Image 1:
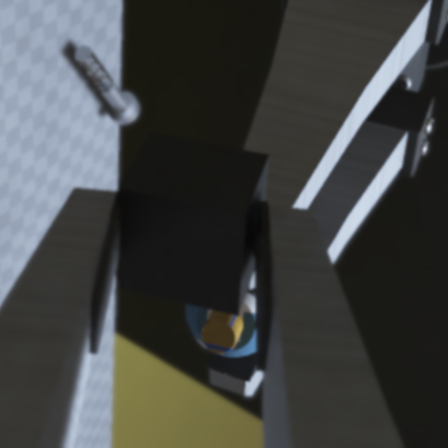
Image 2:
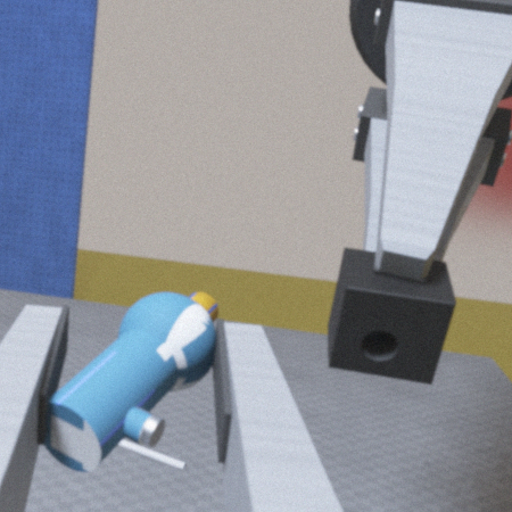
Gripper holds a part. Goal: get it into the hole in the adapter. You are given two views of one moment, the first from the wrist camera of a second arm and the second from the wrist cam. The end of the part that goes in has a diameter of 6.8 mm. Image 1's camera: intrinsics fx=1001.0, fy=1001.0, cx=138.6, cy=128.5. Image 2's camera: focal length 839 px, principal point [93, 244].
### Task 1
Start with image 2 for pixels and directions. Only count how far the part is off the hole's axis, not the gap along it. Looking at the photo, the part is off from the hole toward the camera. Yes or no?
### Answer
Yes
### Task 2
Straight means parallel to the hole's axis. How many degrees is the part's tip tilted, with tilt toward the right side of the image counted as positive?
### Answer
22°
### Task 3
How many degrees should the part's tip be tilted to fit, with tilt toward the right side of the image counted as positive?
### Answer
-22°
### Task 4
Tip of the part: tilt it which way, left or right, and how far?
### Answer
22° to the left
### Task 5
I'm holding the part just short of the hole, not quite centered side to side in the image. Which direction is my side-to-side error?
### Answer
Leftward.
